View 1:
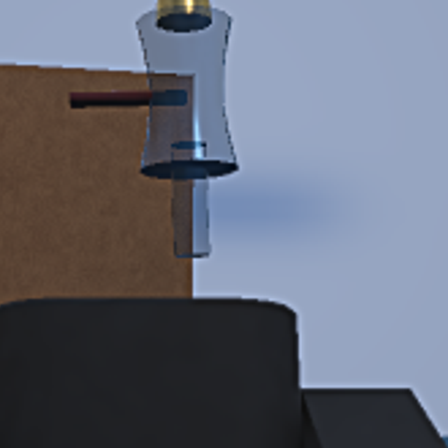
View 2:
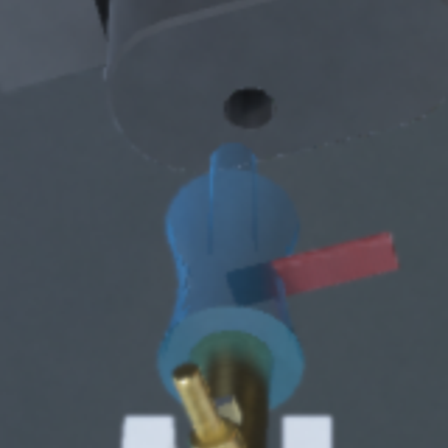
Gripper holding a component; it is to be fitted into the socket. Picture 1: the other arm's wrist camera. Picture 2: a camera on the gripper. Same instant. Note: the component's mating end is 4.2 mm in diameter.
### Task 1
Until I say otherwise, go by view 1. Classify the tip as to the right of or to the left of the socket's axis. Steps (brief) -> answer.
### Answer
Tip at (192, 255), socket at (179, 318)
Gap along the axis ≈ 7.1 mm
Pushed straight in, it lands at (192, 317)
Its miss has a component of 13.4 px right
Scale that way ≈ 8.89 px/mm
Offset = 13.4 / 8.89 = 1.5 mm
=> Right
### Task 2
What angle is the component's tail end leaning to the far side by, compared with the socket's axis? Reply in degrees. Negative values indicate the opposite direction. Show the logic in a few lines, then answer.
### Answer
Tip at (192, 255)
20 mm back along its center line: (186, 88)
If it were straight, that would be at (189, 96)
The difference has a component of 9.1 px to the near side
At about 3.37 px/mm, that's 9.1 / 3.37 = 2.7 mm
Its tail end leans asin(2.7 / 20) = 8° that way, so its tip points to the far side
=> -8
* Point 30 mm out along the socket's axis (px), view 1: (177, 76)
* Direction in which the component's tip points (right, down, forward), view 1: [0.03, 0.97, -0.23]
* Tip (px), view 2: (233, 161)
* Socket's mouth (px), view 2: (249, 109)
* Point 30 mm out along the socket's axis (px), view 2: (254, 348)
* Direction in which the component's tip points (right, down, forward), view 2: [-0.02, -0.75, 0.66]
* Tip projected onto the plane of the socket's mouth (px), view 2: (233, 109)
